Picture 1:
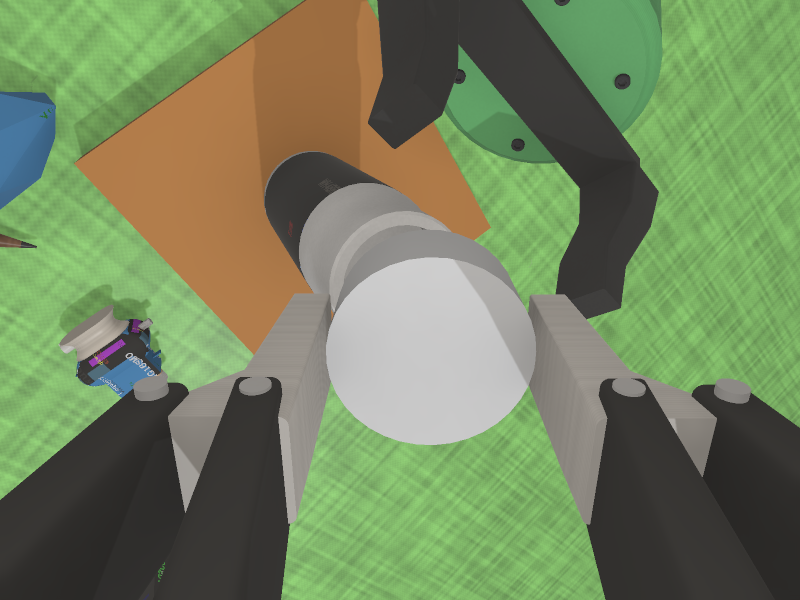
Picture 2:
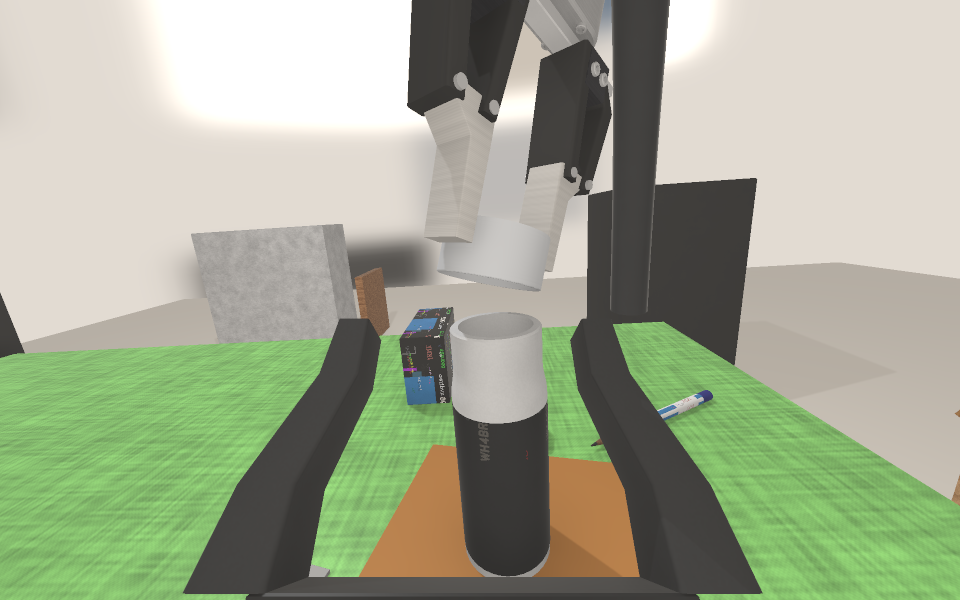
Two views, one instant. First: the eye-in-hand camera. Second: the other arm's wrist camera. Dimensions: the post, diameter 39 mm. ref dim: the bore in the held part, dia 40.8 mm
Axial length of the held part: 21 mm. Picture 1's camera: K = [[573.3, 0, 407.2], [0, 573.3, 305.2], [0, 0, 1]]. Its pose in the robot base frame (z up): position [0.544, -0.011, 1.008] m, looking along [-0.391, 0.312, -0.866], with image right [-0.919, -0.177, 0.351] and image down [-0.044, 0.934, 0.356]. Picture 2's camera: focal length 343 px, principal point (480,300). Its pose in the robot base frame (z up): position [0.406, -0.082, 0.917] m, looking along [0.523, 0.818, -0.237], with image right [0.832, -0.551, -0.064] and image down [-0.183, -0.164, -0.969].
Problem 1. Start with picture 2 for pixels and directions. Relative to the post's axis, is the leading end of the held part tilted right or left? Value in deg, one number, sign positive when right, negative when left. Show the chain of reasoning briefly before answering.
Leading end at (488,281)
20 mm back along its center line: (497,234)
If it were straight, that would be at (485,232)
The difference has a component of 11.9 px right
At about 2.44 px/mm, that's 11.9 / 2.44 = 4.9 mm
Its tail end leans asin(4.9 / 20) = 14° that way, so its leading end points left
Final answer: -14
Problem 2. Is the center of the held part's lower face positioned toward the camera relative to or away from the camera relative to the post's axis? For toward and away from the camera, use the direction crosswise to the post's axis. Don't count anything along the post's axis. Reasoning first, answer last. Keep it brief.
Picture 2: leading end at (488,281), post at (495,324)
Picture 1: leading end at (427,317), post at (401,283)
Let g be the gap along the axis, d the offset away from picture 2's camera, and s the offset to the right in picture 2
s ≈ -1.9 mm
In picture 2 it looks 17.9 mm out along the axis: 0.95 g + 0.31 d = 17.9
In picture 1 it looks 1.5 mm across the axis (down is positive): 1.0 d + 0.03 s = 1.5
Solving: g = 18.3 mm, d = 1.6 mm
Final answer: away
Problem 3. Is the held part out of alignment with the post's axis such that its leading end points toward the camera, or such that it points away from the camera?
toward
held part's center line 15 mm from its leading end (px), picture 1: (429,344)
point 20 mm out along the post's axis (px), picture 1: (429,310)
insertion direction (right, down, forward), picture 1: [-0.35, -0.36, 0.87]
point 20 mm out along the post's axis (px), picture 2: (492,277)
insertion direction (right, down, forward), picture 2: [0.06, 0.97, 0.24]
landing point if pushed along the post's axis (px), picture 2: (490,323)
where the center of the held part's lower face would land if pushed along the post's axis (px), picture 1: (401,291)
